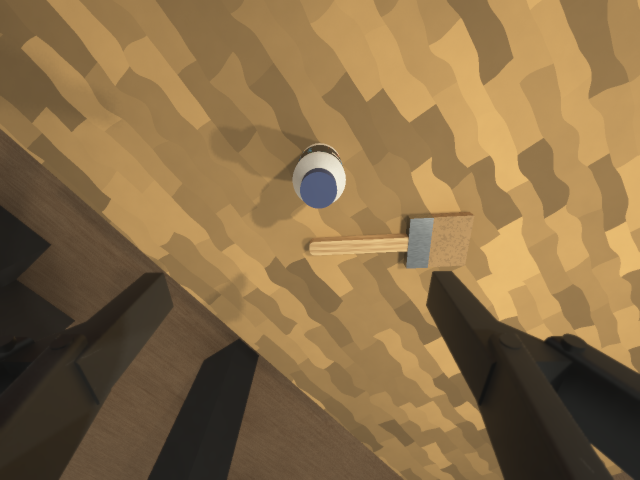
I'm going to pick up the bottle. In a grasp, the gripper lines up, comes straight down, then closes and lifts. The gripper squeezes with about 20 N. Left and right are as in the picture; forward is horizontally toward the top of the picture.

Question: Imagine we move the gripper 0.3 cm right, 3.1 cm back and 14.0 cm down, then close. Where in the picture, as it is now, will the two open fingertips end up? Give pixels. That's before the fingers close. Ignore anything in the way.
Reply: (260, 224) and (372, 224)

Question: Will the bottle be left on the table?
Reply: Yes
